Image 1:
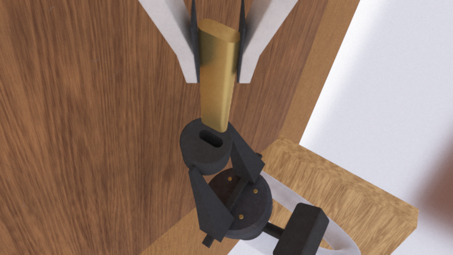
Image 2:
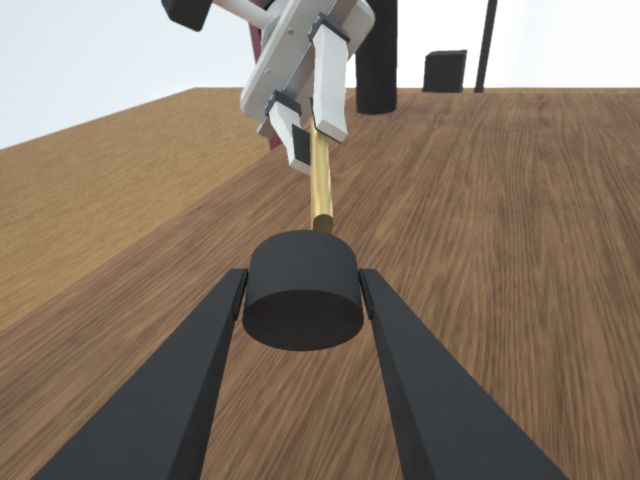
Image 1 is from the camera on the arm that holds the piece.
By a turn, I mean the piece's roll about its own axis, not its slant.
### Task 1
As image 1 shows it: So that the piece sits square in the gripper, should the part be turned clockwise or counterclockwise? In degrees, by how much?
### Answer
counterclockwise, 29.6 degrees
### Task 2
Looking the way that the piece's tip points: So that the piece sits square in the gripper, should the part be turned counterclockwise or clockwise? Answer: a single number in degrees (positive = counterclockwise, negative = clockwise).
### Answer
+29.6
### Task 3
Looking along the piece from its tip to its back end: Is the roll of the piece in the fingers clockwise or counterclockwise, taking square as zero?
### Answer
counterclockwise
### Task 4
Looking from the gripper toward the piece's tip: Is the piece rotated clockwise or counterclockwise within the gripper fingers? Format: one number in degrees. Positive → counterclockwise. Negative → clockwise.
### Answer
-29.6
